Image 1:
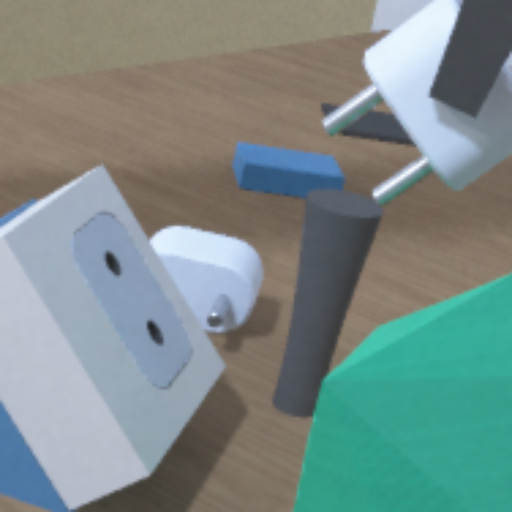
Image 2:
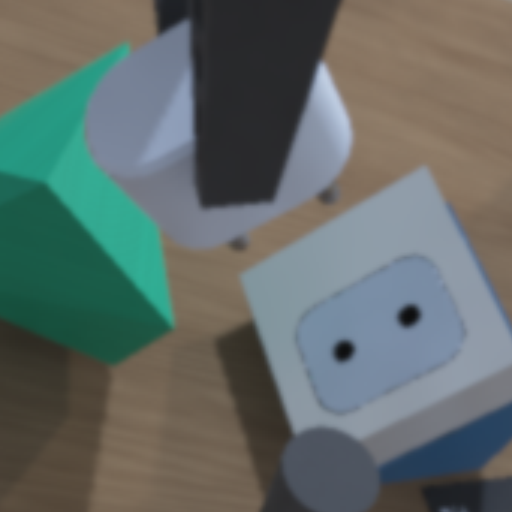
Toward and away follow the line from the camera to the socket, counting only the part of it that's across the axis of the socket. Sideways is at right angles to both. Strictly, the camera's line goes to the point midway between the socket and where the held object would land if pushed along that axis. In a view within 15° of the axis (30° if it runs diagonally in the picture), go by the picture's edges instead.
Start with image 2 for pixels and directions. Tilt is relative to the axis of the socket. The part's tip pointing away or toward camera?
away

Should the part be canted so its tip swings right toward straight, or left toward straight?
Right

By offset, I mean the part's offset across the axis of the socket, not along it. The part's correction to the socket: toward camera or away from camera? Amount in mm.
Away from camera, 3.7 mm.

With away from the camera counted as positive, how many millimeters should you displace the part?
3.7 mm

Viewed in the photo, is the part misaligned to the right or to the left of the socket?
Right

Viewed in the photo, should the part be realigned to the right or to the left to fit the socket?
Left

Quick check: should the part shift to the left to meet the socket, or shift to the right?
It should shift to the left.
